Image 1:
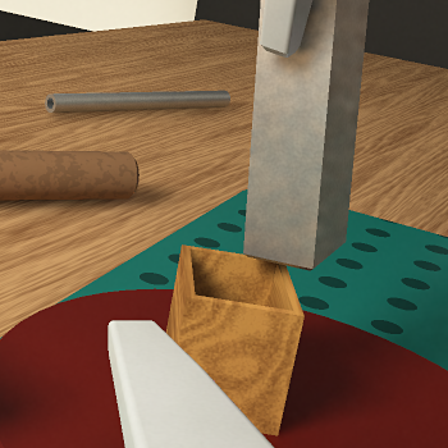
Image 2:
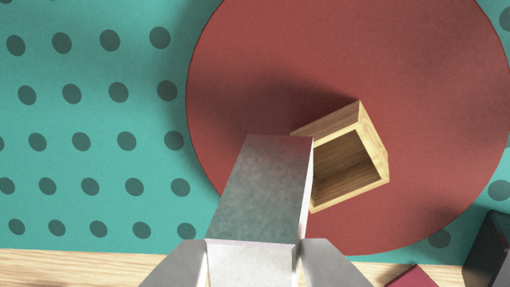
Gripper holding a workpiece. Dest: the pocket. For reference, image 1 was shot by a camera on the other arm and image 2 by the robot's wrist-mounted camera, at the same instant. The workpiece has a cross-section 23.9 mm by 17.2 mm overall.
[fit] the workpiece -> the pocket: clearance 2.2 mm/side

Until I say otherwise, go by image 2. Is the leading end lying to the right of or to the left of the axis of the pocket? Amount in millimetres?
20.3 mm left
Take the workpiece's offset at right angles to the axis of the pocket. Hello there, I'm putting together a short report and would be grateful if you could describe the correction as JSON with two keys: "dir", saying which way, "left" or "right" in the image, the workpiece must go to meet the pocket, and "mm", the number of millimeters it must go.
{"dir": "right", "mm": 20.3}
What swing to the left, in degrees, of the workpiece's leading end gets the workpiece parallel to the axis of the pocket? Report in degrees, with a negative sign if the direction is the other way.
-3.4
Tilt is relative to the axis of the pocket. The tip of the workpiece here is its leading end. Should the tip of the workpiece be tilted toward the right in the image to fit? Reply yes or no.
yes
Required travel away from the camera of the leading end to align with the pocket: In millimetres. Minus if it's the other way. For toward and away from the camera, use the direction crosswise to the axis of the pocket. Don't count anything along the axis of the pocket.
0.9
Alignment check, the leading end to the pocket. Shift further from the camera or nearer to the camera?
Further
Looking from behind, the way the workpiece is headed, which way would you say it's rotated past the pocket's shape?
Clockwise.
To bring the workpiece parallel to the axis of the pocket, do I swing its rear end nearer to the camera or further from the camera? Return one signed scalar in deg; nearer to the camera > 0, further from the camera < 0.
5.8
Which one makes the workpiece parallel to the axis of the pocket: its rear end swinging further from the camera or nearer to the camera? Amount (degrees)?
5.8 degrees nearer
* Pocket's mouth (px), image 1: (238, 277)
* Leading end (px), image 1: (295, 251)
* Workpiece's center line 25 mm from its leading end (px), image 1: (303, 153)
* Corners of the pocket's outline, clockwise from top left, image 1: (190, 248), (277, 262), (293, 310), (195, 294)
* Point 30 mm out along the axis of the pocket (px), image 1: (262, 156)
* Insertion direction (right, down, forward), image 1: [-0.12, 0.95, 0.28]
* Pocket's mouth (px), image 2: (333, 169)
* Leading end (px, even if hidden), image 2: (280, 155)
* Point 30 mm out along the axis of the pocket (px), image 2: (327, 205)
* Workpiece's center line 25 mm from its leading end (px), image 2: (271, 190)
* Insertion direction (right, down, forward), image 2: [0.20, -0.34, 0.92]
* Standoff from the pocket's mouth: 3.7 mm
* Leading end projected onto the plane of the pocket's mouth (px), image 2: (282, 151)
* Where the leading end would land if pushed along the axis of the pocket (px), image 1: (292, 265)
